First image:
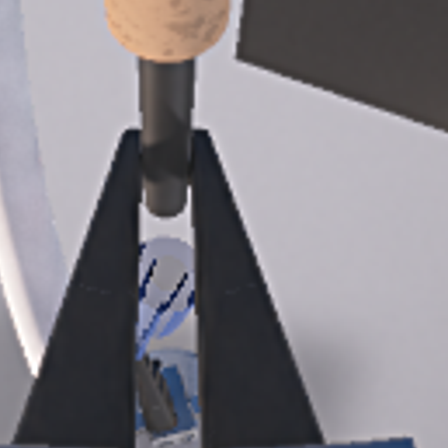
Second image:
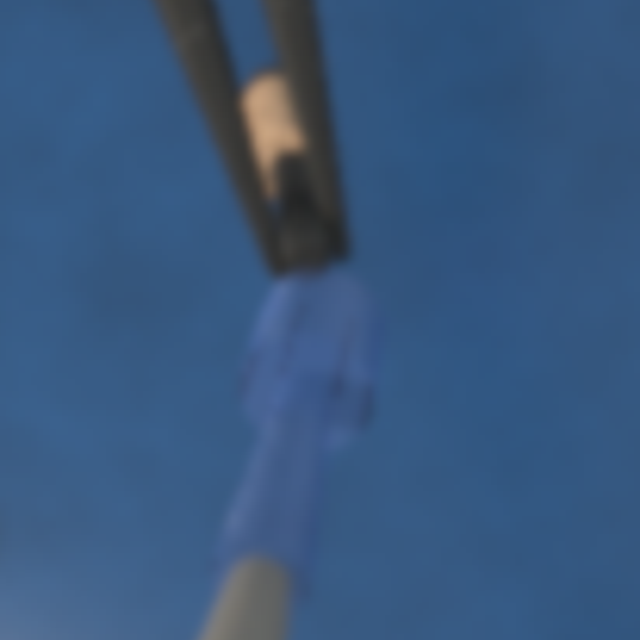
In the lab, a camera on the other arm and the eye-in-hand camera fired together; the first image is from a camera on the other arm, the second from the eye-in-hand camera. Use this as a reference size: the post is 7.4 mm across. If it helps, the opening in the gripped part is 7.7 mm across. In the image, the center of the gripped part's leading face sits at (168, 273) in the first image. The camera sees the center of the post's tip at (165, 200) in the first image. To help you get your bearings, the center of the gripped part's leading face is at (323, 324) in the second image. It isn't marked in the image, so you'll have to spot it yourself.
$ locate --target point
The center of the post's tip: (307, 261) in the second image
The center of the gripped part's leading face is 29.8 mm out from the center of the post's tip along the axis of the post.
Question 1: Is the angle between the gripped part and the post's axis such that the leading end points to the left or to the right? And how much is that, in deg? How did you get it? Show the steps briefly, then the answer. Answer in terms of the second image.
Leading end at (323, 324)
50 mm back along its center line: (271, 535)
If it were straight, that would be at (360, 522)
The difference has a component of 90.4 px to the left
At about 9.73 px/mm, that's 90.4 / 9.73 = 9.3 mm
Its tail end leans asin(9.3 / 50) = 11° that way, so its leading end points to the right
=> right, 11°
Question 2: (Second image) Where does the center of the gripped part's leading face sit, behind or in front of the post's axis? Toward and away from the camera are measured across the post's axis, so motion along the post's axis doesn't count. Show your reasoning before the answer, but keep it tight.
The second image: leading end at (323, 324), post at (307, 261)
The first image: leading end at (168, 273), post at (165, 200)
Let g be the gap along the axis, d the offset away from the second image's camera, and s the offset to the right in the second image
s ≈ 0.5 mm
In the second image it looks 8.8 mm out along the axis: 0.37 g + 0.93 d = 8.8
In the first image it looks 14.8 mm out along the axis: 0.43 g - 0.9 d - 0.08 s = 14.8
Solving: g = 29.6 mm, d = -2.3 mm
=> in front
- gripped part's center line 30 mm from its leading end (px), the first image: (143, 316)
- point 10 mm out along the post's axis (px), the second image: (312, 285)
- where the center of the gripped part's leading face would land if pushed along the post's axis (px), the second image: (308, 246)
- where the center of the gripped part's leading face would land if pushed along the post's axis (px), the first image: (169, 212)
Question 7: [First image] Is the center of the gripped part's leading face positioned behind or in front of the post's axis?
in front
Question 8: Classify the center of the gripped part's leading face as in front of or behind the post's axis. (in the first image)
in front
